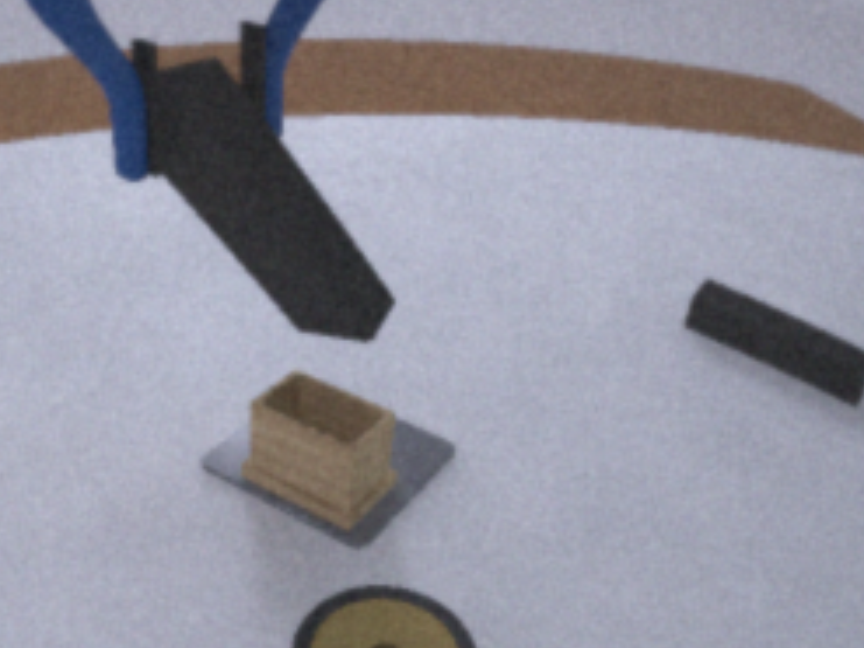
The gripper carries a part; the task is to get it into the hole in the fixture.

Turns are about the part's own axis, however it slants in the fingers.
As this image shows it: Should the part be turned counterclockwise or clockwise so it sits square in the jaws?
Clockwise
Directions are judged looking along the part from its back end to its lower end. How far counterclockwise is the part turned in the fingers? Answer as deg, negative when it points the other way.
+6
